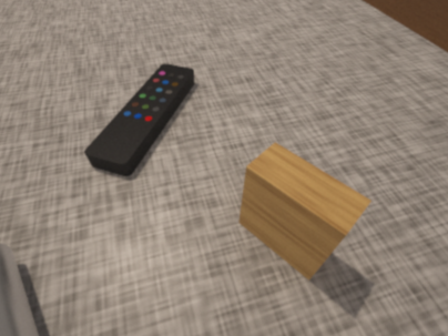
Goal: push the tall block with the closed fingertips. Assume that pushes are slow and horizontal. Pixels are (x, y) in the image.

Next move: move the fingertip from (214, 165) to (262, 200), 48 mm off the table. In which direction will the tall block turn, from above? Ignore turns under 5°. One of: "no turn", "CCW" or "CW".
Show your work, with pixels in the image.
In the image, it goes mostly right.
The center of mass is at (292, 213). Projected to the push's height, it's at (297, 203).
The push's line passes below the center of mass.
Pushing right, below the center of mass, turns it counterclockwise.
Answer: CCW
